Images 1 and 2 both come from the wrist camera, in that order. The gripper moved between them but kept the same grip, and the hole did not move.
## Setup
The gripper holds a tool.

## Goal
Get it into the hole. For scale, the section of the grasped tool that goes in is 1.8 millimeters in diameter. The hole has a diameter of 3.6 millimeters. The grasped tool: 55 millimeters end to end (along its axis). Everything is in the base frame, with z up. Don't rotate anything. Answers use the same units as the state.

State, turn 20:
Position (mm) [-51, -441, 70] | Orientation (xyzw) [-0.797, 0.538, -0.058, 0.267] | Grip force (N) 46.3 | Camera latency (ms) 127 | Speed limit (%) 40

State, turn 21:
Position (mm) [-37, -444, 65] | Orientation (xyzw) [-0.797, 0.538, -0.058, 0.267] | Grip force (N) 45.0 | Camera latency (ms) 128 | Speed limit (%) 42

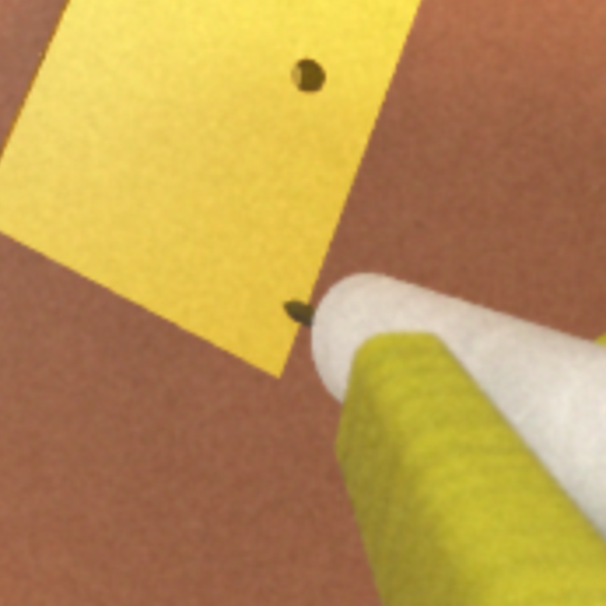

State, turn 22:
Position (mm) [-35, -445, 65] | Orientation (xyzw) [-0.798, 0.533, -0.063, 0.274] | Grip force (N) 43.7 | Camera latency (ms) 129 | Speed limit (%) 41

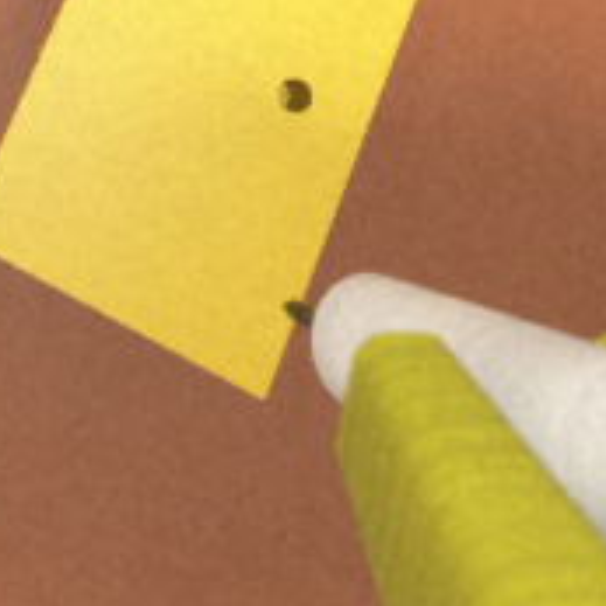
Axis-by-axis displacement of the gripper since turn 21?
[2, -1, 0]

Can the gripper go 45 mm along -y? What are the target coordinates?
[-35, -490, 65]

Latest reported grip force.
43.7 N
